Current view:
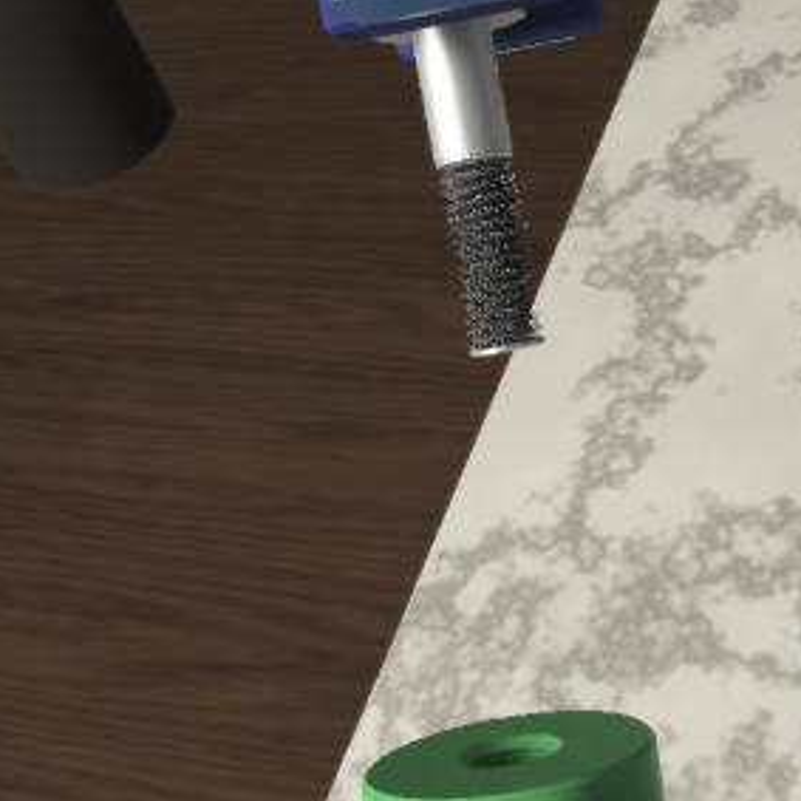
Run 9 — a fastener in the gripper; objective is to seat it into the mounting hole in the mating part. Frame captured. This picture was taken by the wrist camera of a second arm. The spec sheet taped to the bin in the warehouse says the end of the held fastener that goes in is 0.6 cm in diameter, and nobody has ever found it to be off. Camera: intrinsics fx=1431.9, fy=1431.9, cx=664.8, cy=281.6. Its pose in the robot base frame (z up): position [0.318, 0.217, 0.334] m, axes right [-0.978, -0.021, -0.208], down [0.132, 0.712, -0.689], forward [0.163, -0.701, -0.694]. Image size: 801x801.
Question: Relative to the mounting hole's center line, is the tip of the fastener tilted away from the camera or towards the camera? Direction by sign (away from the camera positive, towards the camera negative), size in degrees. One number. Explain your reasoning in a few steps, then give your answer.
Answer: If it were straight, the fastener would be seen about 91° from end-on
It's seen about 87° from end-on
Its rear end leans 91 - 87 = 4° towards the camera, so its tip points away from the camera
Answer: 4

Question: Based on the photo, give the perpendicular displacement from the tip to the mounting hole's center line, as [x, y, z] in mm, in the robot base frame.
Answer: [3.5, 0.3, 0.4]

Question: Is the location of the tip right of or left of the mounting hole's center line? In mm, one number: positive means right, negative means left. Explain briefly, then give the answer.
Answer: Tip at (508, 349), mounting hole at (509, 750)
Gap along the axis ≈ 29.4 mm
Pushed straight in, it lands at (557, 745)
Its miss has a component of 48.2 px right
Scale that way ≈ 13.66 px/mm
Offset = 48.2 / 13.66 = 3.5 mm
Answer: 3.5

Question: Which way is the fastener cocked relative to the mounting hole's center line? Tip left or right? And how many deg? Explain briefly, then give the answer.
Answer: Tip at (508, 349)
20 mm back along its center line: (460, 85)
If it were straight, that would be at (476, 86)
The difference has a component of 15.9 px left
At about 13.45 px/mm, that's 15.9 / 13.45 = 1.2 mm
Its rear end leans asin(1.2 / 20) = 3° that way, so its tip points right
Answer: Right, 3 degrees

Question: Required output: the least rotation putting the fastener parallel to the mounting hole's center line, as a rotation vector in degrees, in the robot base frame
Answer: [4, -1, -2]
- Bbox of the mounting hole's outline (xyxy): [464, 737, 553, 765]
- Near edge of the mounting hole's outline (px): (510, 763)
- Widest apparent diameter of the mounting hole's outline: 90 px
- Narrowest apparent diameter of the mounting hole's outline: 24 px
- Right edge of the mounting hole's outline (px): (553, 743)
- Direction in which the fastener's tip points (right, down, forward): [0.18, 0.98, 0.03]
